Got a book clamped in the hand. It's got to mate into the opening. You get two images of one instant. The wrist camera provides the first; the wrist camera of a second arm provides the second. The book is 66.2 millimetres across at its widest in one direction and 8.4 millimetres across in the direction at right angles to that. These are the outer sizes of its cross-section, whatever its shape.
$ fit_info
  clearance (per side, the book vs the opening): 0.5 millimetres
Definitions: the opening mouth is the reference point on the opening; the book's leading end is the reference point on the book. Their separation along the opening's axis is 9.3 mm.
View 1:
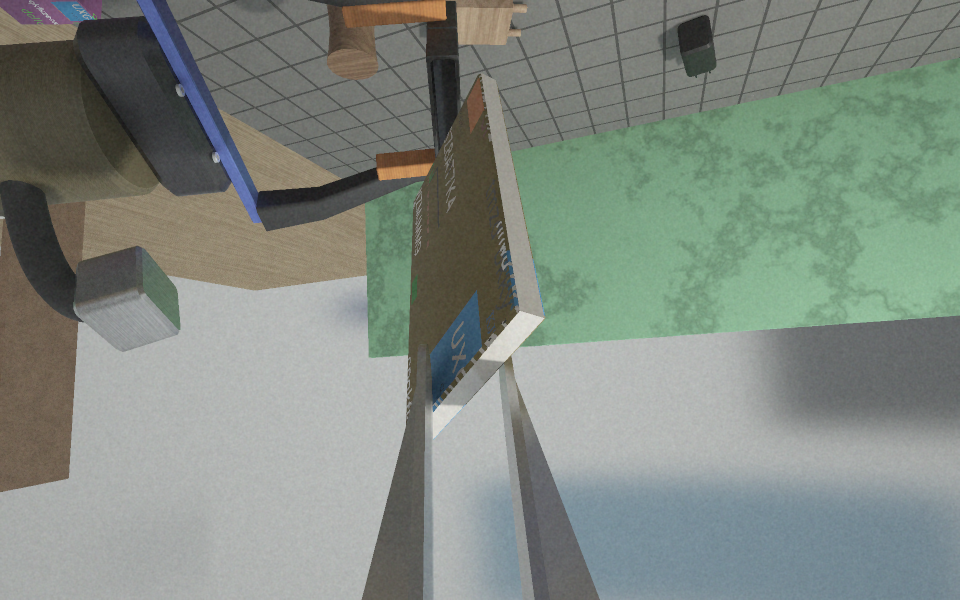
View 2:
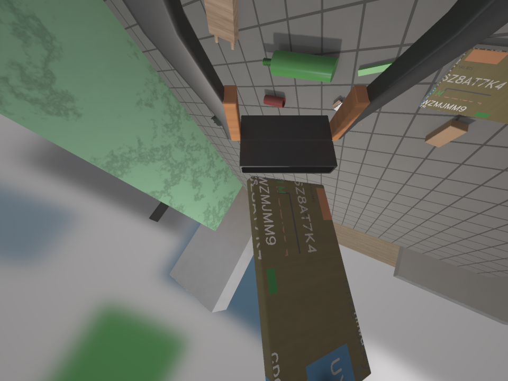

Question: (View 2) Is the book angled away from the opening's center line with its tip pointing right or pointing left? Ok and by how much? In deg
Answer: 5.4° left
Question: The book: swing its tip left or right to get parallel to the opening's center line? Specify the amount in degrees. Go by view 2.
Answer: 5.4° right
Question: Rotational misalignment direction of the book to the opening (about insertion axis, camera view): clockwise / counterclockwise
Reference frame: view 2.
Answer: clockwise
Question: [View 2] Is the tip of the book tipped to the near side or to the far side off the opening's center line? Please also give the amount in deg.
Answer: 2.4° to the near side
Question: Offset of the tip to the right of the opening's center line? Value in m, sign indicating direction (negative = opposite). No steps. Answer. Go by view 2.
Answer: 0.0006
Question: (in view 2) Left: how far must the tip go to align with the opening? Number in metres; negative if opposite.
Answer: 0.0006
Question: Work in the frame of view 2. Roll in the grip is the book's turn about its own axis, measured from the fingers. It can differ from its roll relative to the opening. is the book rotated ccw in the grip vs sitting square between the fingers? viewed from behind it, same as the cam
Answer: no
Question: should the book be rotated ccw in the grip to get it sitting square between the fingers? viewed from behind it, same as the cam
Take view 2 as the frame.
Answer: yes
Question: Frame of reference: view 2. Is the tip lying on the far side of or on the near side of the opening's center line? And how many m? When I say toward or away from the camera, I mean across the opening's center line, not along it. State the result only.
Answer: 0.0017 m to the far side
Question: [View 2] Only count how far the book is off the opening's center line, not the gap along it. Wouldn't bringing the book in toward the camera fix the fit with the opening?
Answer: Yes
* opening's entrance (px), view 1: (447, 136)
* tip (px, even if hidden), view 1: (451, 147)
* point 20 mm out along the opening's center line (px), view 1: (448, 165)
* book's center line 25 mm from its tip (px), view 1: (453, 181)
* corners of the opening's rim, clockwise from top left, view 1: (430, 60), (454, 59), (461, 194), (442, 195)
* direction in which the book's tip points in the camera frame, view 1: [-0.07, -0.74, 0.67]
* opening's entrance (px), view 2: (287, 170)
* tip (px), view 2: (288, 182)
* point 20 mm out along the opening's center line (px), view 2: (289, 195)
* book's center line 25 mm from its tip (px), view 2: (295, 216)
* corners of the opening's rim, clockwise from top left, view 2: (241, 167), (334, 167), (329, 172), (242, 172)
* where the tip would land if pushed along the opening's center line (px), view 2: (287, 171)
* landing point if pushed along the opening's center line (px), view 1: (451, 134)
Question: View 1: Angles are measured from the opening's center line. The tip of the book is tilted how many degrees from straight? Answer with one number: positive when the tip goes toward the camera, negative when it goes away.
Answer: -5.9°
